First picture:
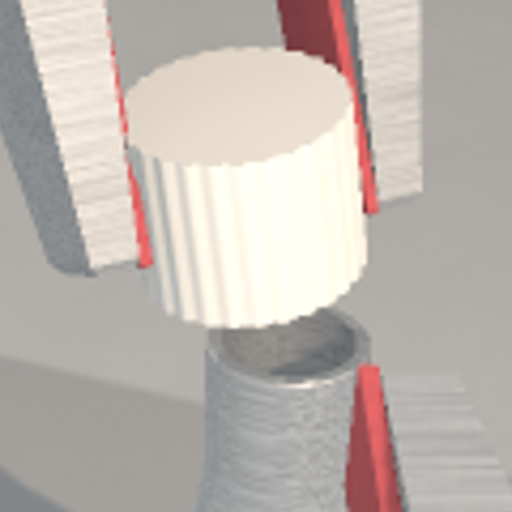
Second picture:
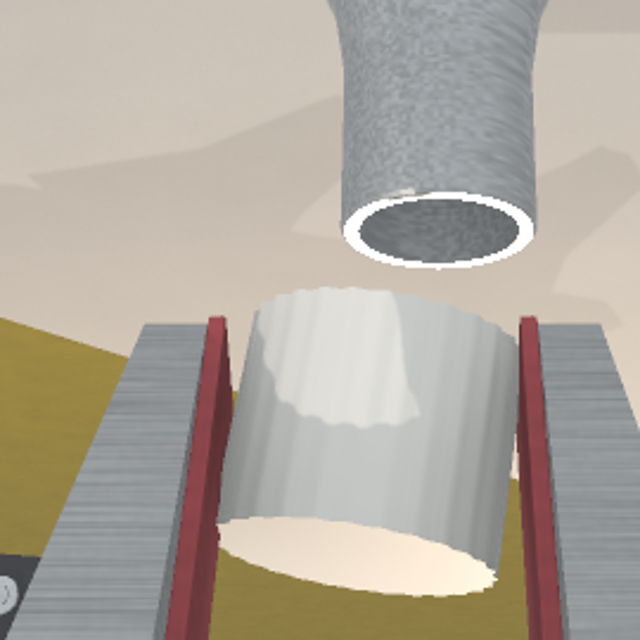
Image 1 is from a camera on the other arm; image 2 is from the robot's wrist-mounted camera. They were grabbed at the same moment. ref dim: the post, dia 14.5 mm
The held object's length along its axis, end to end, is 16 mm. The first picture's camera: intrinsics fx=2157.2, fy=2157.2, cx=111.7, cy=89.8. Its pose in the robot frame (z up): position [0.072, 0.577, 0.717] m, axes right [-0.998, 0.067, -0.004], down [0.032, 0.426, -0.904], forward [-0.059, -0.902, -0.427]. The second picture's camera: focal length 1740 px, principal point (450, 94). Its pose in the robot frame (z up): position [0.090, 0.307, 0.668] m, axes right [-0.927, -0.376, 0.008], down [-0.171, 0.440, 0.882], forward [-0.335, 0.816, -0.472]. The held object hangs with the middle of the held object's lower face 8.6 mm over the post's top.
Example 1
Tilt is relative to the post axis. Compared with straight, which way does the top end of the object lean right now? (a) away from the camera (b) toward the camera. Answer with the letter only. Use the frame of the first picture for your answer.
b

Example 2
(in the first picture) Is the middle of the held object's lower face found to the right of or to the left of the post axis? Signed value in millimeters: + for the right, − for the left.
-3.3

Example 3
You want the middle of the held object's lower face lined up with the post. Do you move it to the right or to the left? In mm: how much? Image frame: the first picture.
3.3 mm right

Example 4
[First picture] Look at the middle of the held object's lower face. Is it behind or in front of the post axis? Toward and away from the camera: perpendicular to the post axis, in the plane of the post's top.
In front

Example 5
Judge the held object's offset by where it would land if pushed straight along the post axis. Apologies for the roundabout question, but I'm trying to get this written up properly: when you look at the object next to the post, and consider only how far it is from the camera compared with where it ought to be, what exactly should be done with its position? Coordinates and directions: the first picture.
Move it farther from the camera
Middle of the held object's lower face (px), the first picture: (252, 260)
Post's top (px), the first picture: (288, 339)
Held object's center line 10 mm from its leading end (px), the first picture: (240, 161)
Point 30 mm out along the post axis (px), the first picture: (300, 25)
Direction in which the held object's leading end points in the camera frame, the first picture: [0.14, 0.87, 0.48]
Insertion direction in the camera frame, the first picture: [0.00, 0.90, 0.43]
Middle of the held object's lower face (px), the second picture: (389, 340)
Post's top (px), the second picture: (439, 232)
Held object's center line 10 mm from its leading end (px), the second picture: (366, 478)
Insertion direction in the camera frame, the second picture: [-0.01, -0.88, 0.47]
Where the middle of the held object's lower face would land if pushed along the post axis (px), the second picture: (390, 229)
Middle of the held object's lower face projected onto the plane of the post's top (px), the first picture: (250, 346)
